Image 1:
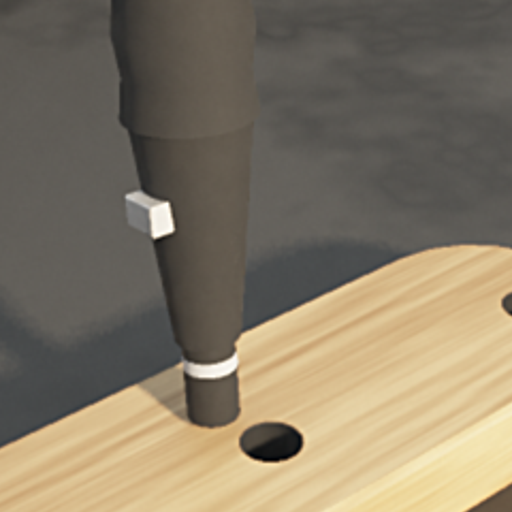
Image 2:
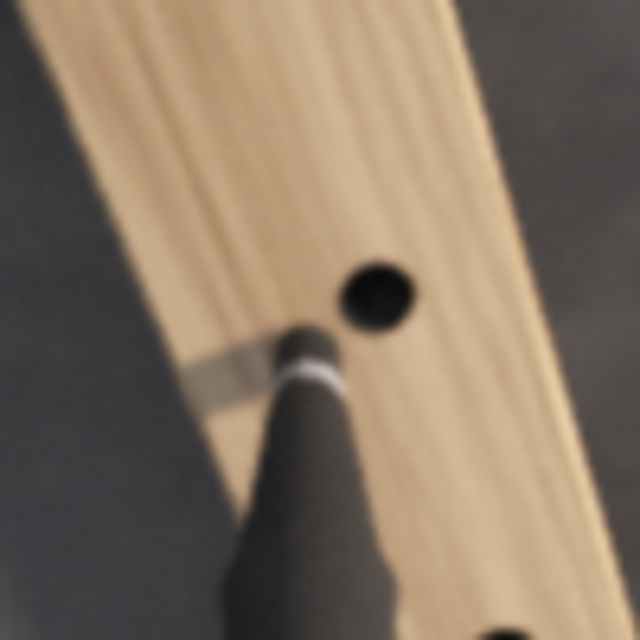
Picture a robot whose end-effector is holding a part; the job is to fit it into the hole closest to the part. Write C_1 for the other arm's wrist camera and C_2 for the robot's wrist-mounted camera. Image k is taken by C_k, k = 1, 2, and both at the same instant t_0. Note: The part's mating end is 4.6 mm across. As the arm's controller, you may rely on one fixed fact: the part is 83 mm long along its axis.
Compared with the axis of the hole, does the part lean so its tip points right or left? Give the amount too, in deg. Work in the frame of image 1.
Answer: Right, 2 deg

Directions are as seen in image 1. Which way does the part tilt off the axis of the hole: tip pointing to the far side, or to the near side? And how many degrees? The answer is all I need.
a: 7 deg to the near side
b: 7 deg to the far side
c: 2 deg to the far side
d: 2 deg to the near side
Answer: a

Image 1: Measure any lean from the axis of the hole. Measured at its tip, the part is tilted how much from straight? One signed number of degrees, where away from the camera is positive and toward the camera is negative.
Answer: -7°

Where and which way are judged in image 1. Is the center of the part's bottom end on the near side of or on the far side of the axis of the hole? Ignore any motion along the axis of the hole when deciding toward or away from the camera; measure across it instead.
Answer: Far side

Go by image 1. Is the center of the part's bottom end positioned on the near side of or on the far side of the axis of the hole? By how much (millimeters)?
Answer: Far side, 3.4 mm

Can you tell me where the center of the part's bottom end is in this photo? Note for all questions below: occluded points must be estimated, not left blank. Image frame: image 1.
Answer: (214, 414)

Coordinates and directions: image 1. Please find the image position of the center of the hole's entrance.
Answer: (271, 441)

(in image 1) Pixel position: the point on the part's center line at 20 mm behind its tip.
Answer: (196, 196)

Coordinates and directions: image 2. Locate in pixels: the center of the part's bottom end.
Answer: (307, 352)

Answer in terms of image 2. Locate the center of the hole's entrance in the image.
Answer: (377, 298)

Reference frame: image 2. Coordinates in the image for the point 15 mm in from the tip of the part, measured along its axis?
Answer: (308, 484)

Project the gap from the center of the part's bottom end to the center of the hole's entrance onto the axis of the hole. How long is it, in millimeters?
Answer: 0.4 mm

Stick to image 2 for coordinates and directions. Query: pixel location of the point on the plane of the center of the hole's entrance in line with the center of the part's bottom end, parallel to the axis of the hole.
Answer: (306, 349)

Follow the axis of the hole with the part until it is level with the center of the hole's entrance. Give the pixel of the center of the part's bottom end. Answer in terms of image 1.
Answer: (214, 418)
